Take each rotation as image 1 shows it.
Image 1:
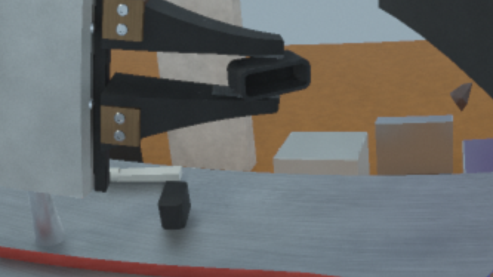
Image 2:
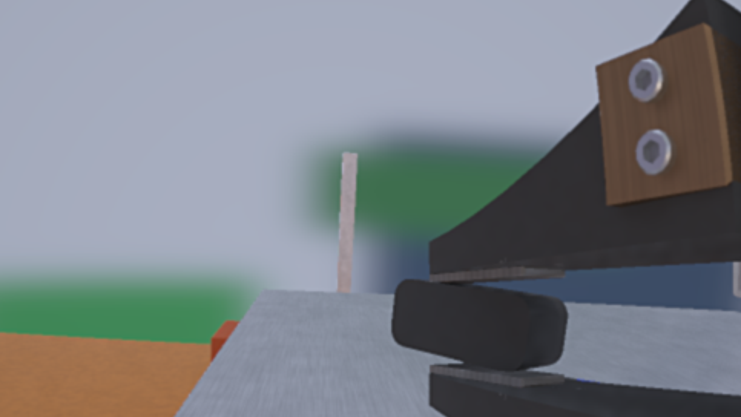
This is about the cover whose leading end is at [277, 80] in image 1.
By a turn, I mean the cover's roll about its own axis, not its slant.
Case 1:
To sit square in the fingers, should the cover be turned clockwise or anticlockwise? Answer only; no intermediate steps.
clockwise
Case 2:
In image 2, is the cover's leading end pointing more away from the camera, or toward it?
away
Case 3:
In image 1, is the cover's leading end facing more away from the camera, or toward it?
toward
